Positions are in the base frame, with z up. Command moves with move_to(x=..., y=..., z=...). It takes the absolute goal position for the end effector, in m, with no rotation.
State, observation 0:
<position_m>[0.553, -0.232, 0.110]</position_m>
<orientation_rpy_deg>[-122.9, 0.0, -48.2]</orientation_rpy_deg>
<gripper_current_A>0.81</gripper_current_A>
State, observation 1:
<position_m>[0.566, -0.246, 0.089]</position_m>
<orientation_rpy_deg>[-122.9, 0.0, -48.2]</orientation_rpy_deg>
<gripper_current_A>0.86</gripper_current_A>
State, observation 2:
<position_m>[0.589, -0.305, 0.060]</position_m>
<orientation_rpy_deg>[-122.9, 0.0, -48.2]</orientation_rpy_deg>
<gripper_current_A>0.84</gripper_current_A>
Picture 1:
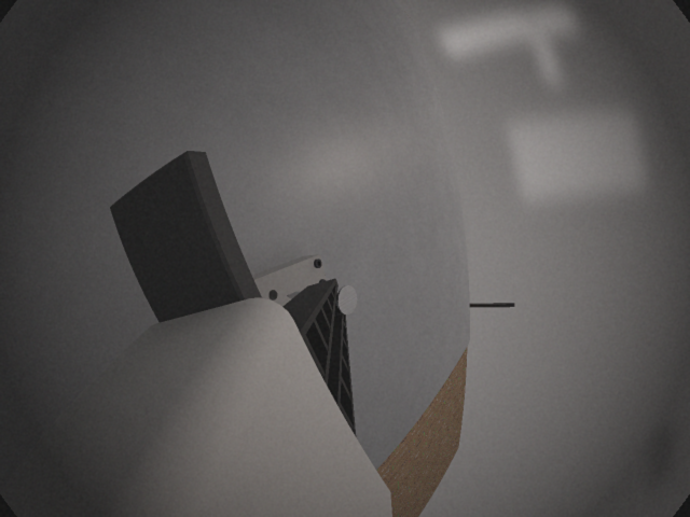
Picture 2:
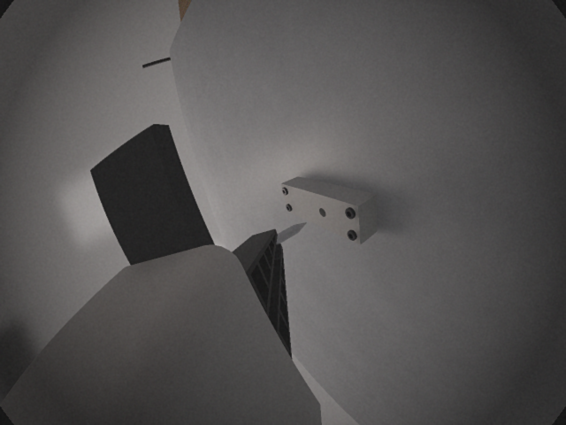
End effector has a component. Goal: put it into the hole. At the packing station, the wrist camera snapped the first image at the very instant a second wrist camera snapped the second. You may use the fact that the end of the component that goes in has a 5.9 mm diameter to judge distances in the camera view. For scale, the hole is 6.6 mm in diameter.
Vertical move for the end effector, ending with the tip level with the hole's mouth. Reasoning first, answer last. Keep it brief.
Now at [0.589, -0.305, 0.060]
Move by [0.000, 0.000, -0.015]
x: 0.589 + 0.000 = 0.589
y: -0.305 + 0.000 = -0.305
z: 0.060 - 0.015 = 0.045
Answer: move_to(x=0.589, y=-0.305, z=0.045)
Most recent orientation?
[-122.9, 0.0, -48.2]
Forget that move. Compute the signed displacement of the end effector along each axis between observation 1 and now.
[0.023, -0.059, -0.029]
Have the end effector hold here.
move_to(x=0.589, y=-0.305, z=0.060)
